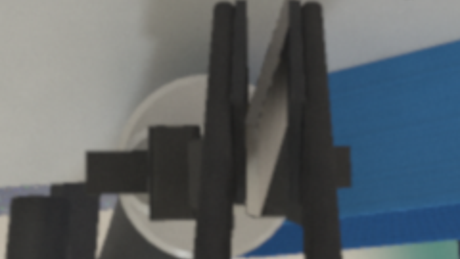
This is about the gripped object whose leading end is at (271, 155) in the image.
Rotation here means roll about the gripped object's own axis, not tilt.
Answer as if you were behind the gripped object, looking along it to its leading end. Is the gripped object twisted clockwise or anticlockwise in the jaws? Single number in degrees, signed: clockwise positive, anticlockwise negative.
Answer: +15
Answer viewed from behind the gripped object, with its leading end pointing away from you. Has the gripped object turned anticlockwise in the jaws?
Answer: no
